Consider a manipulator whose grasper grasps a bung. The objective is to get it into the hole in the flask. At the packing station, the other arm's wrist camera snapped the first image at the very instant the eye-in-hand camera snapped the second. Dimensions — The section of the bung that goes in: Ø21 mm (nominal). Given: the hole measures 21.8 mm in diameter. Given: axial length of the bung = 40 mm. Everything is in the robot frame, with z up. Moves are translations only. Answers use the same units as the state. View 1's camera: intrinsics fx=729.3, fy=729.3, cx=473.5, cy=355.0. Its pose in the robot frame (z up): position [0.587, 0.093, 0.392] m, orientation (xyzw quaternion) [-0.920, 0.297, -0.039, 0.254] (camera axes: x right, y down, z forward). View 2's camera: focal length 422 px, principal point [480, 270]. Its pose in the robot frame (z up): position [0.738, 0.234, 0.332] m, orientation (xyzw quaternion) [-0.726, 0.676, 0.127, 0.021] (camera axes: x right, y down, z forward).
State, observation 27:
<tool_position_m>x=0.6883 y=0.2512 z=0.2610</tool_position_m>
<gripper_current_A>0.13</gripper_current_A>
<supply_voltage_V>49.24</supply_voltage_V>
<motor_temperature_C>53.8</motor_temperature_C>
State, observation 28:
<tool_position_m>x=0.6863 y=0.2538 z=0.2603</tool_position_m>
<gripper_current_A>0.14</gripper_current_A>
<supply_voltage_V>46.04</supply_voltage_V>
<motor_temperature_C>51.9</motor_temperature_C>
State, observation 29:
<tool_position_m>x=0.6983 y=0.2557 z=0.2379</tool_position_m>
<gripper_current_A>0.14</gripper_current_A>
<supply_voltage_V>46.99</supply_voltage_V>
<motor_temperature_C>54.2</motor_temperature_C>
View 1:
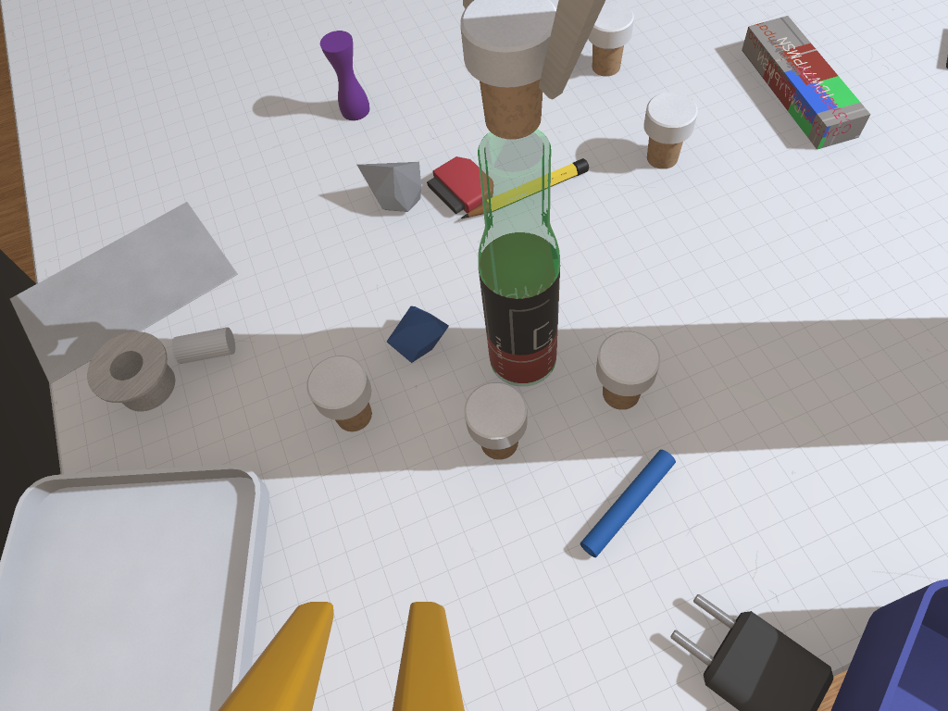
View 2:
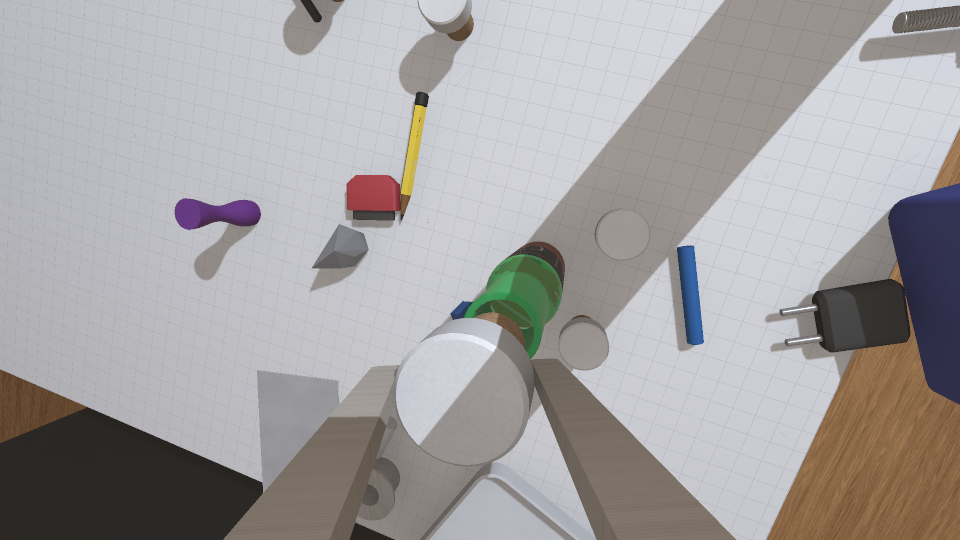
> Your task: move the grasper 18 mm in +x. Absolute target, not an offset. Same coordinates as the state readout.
x=0.7163 y=0.2557 z=0.2379

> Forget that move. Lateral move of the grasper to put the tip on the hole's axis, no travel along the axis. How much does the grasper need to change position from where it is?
x=-0.0002 y=-0.0002 z=0.0000
